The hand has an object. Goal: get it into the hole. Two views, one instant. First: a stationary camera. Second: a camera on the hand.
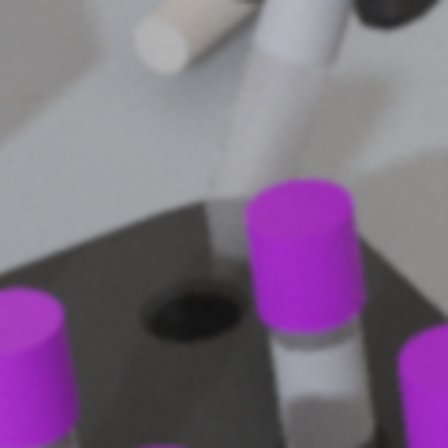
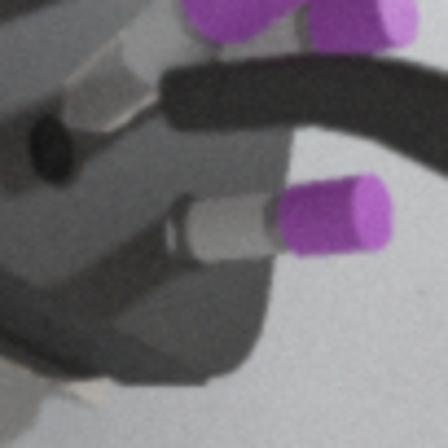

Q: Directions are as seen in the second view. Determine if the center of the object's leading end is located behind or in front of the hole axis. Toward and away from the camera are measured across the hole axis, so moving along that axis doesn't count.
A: in front

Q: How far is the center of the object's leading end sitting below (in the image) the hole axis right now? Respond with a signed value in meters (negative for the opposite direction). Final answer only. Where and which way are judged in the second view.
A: -0.0033

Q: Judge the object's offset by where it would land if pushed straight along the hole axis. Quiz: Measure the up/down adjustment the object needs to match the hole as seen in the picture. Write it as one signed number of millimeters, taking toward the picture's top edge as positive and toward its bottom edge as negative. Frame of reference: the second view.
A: -3.3 mm

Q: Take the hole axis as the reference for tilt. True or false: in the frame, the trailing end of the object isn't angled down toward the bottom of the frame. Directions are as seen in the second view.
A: True

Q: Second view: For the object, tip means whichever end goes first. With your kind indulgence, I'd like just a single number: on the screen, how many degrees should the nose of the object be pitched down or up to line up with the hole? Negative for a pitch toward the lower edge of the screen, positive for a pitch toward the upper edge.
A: +12.4°

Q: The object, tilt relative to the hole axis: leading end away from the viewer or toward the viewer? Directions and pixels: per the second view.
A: away
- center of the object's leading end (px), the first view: [225, 273]
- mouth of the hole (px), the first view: [194, 310]
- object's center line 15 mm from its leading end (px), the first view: [268, 135]
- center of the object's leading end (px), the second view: [71, 118]
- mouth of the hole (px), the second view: [56, 148]
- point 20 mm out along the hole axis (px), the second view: [186, 124]
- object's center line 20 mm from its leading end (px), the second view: [141, 63]
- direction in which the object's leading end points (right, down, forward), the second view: [-0.24, 0.22, 0.95]
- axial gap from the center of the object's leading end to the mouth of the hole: 0.0043 m
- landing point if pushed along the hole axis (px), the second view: [45, 123]
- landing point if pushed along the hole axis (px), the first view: [230, 309]
